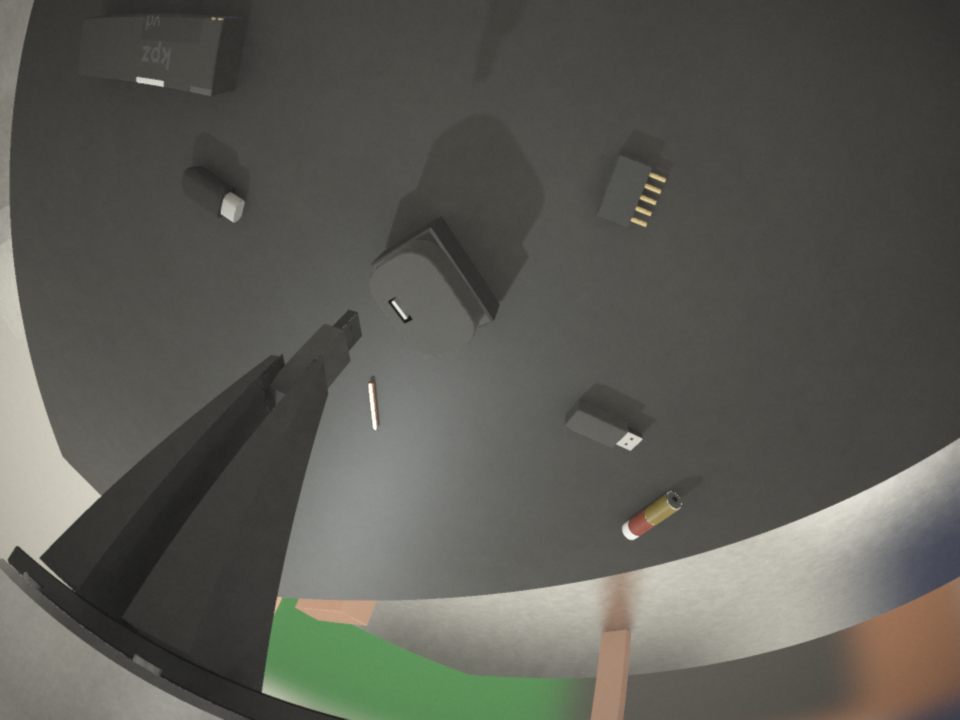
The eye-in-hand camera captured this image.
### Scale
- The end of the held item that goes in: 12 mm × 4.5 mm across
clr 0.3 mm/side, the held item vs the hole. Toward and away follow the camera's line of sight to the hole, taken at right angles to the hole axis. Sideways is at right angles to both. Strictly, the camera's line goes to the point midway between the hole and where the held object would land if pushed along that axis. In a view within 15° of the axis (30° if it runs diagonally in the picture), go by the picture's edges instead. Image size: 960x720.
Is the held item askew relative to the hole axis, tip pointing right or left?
Right
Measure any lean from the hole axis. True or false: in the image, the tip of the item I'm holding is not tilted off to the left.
True
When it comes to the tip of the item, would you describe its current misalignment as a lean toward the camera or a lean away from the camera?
Toward
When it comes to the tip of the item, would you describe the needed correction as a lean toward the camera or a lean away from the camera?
Away
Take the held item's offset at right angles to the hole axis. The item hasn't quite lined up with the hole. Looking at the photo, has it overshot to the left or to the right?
It has overshot to the left.
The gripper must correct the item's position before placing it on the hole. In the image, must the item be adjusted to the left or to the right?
To the right
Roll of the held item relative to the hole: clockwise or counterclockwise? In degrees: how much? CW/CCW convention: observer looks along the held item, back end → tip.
Clockwise, 37.1°
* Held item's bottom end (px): [355, 322]
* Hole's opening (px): [400, 310]
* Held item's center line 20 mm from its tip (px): [325, 356]
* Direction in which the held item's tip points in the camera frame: [0.36, -0.65, 0.67]
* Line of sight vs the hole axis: 39.2°
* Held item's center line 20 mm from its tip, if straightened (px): [330, 353]
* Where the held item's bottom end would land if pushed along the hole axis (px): [379, 293]
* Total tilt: 10.2°
